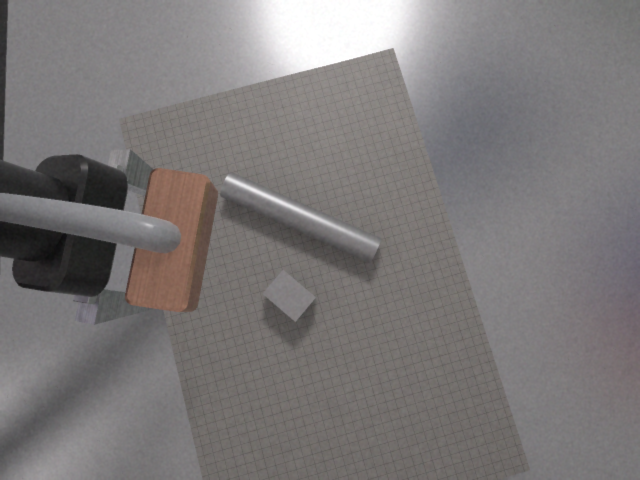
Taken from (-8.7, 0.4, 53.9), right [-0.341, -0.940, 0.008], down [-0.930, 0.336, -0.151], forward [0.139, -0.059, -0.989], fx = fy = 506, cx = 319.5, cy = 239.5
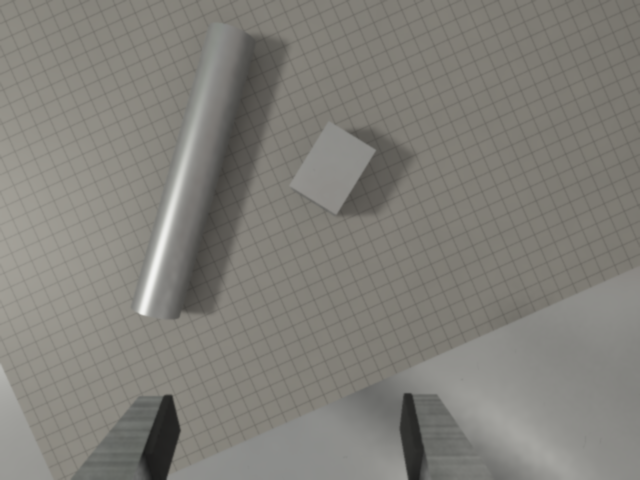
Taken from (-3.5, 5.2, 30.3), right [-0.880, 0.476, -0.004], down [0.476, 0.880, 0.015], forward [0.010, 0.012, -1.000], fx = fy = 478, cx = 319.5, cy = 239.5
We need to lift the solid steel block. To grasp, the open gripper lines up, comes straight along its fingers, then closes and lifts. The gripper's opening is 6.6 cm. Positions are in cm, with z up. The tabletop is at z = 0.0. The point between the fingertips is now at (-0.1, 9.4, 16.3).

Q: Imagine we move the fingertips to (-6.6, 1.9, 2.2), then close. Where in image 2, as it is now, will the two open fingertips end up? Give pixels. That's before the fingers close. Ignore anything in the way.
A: (285, 157) and (397, 157)

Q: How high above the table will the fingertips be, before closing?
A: 2.2 cm

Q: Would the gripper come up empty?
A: No
